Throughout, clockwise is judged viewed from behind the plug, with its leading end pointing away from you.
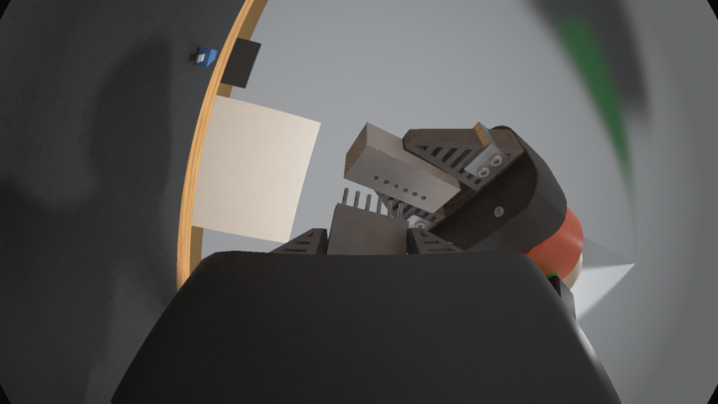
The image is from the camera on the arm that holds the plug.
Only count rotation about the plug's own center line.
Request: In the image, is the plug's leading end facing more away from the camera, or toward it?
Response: Away
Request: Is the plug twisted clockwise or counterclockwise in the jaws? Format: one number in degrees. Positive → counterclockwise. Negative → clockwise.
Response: -17
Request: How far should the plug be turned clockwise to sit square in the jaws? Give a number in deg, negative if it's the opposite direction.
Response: -17
